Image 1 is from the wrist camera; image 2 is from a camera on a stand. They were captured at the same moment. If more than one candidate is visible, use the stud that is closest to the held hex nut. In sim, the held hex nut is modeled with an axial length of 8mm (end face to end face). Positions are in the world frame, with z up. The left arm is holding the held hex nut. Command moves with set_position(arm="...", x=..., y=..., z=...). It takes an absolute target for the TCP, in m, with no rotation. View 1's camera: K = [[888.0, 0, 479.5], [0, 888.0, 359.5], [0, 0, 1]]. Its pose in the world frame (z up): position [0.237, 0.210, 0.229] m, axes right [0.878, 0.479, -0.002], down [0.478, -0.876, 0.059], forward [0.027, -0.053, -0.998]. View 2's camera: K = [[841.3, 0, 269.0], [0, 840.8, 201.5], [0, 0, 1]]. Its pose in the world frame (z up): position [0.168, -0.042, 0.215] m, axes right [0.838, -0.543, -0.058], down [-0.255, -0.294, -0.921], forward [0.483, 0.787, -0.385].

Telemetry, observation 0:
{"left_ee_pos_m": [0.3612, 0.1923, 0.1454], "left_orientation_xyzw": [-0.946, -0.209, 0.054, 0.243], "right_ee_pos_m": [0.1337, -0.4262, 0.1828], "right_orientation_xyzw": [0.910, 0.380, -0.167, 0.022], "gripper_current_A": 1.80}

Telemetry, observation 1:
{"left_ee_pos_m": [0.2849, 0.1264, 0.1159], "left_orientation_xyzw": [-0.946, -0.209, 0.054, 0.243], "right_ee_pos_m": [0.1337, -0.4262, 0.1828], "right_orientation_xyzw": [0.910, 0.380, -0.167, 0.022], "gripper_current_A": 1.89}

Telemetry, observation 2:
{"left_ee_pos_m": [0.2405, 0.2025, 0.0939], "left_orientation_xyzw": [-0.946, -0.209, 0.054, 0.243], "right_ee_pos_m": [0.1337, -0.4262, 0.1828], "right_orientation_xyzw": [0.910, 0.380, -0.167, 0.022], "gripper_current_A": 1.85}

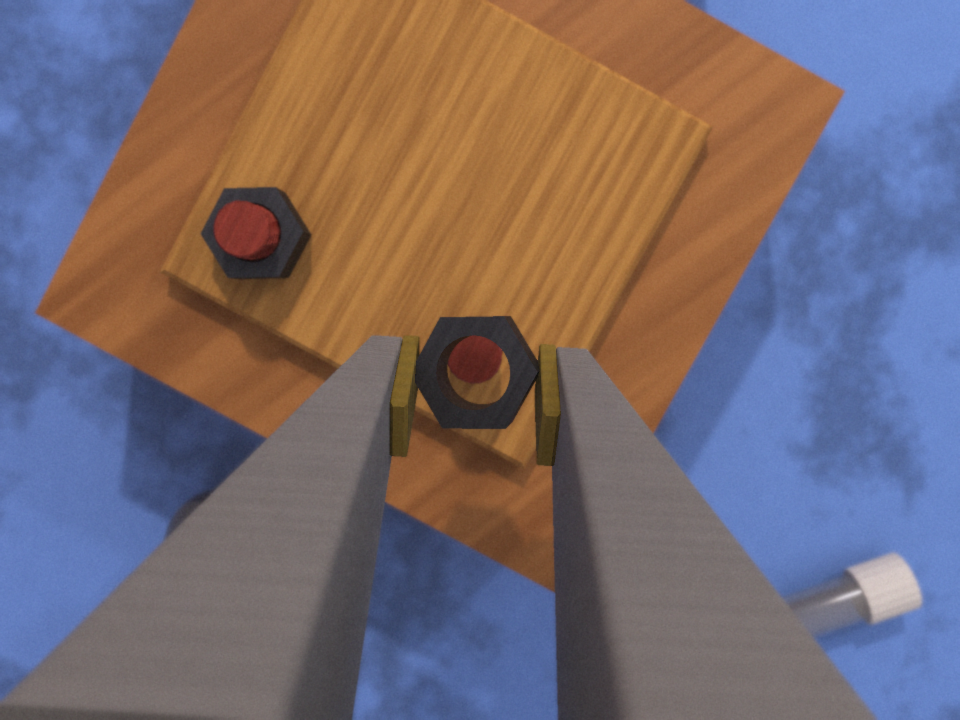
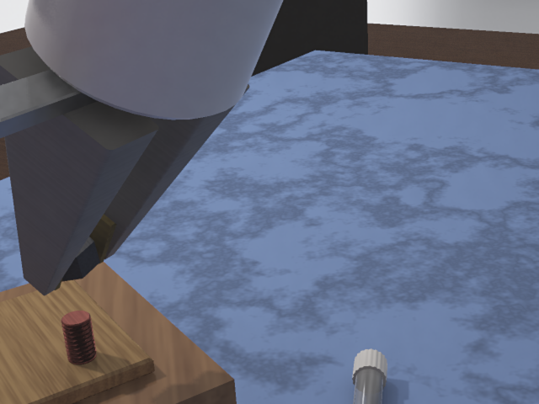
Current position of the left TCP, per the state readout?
[0.2405, 0.2025, 0.0939]
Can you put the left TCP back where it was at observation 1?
set_position(arm="left", x=0.2849, y=0.1264, z=0.1159)
